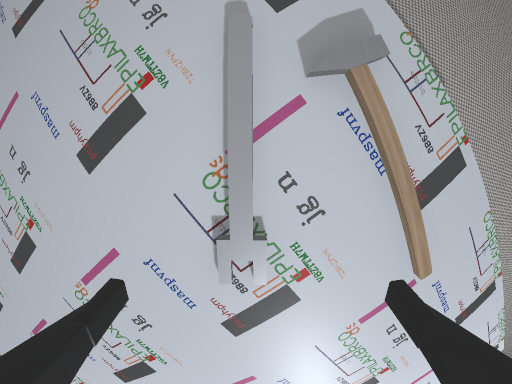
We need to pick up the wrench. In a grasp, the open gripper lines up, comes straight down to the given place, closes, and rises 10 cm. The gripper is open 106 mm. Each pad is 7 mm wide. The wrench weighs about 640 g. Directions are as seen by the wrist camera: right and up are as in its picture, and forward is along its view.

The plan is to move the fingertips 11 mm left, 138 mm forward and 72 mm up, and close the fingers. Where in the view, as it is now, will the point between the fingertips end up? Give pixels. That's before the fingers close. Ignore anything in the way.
(243, 157)

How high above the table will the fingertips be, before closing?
3 mm

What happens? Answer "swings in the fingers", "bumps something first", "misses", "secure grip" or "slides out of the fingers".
secure grip

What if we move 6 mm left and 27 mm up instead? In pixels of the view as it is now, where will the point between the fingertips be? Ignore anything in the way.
(239, 230)

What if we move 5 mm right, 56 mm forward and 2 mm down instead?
(264, 263)
